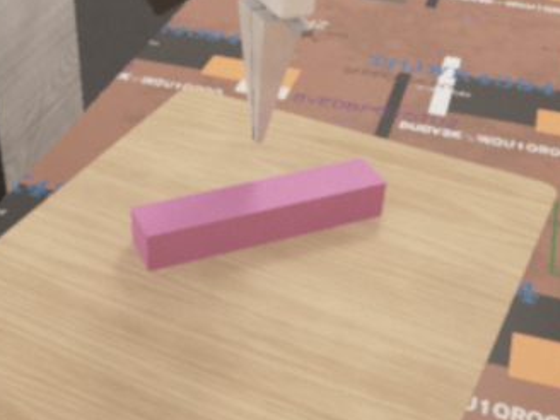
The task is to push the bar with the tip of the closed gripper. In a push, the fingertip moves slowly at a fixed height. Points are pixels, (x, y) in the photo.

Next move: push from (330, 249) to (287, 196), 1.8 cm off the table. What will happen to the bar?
It slides, and turns counterclockwise by about 15° (seen from above).
